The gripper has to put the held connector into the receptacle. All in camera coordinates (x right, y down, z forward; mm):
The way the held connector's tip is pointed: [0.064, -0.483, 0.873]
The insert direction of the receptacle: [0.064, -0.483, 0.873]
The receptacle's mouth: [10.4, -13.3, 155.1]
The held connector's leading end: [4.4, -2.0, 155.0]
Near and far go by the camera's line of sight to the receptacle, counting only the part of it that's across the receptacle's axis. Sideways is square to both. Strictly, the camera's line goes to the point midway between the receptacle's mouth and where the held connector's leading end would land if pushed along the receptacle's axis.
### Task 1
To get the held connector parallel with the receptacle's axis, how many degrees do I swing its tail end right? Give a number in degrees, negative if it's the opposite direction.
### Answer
0.0
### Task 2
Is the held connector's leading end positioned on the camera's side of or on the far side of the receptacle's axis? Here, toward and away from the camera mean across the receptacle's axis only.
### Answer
far side
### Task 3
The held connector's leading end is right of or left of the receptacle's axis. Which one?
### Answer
left
